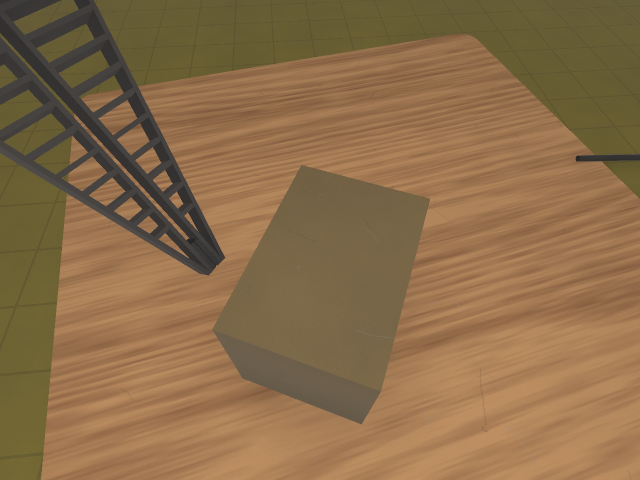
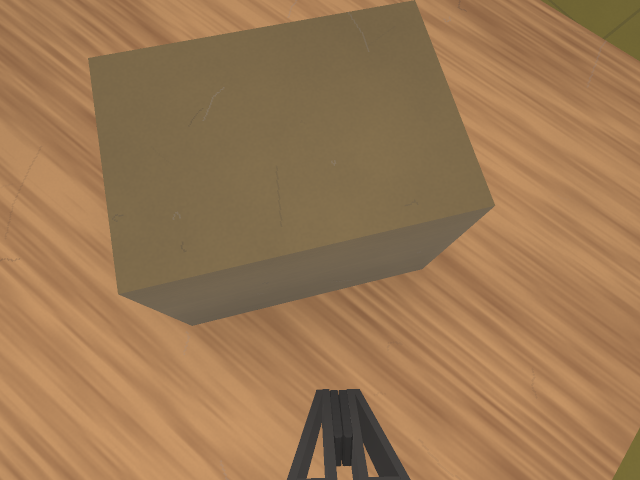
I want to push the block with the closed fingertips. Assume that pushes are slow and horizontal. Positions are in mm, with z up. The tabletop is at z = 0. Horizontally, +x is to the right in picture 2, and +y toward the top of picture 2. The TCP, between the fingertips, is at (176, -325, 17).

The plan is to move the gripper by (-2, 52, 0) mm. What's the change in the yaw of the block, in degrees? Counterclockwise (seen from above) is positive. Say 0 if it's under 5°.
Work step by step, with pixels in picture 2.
The push goes from (337, 403) to (328, 229).
In picture 2, it goes mostly up.
The center of mass is at (288, 184). Projected to the push's height, it's at (289, 202).
The push's line passes right of the center of mass.
Pushing up, right of the center of mass, turns it counterclockwise.
Answer: 10
